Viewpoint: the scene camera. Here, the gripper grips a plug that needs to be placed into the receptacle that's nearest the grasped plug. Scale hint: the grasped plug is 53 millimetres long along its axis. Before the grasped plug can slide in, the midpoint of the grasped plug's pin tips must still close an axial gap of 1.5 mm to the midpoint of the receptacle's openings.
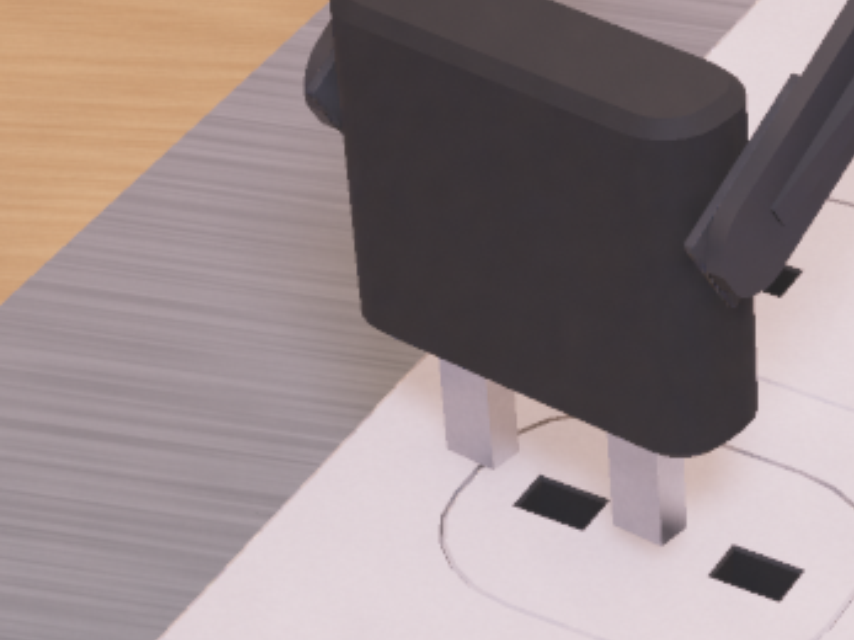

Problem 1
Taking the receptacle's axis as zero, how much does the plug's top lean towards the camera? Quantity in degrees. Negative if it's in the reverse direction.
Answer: -3
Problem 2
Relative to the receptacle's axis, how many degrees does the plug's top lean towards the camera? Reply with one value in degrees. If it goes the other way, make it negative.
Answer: -3
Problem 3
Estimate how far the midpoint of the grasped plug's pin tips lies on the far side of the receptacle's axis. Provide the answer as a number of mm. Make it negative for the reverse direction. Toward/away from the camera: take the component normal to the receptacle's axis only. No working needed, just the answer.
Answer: 4.8
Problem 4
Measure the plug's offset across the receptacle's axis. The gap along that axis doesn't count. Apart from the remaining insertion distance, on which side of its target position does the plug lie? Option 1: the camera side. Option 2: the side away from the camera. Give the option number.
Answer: 2
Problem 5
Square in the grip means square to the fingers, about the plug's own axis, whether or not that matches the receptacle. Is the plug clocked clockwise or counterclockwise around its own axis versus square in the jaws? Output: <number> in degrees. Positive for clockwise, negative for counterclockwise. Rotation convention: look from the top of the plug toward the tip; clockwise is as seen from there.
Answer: 0
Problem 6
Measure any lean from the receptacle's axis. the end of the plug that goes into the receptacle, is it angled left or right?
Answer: right
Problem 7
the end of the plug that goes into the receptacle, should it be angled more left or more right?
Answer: left
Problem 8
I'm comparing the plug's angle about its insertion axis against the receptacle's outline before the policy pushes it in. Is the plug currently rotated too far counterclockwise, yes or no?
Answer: No.
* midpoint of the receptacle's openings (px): [658, 537]
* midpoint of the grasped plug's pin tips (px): [565, 491]
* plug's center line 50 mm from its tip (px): [535, 61]
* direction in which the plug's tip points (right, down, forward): [0.01, 0.78, 0.62]
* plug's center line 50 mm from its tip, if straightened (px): [580, 77]
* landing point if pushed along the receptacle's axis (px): [565, 503]
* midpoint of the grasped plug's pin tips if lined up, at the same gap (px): [658, 526]
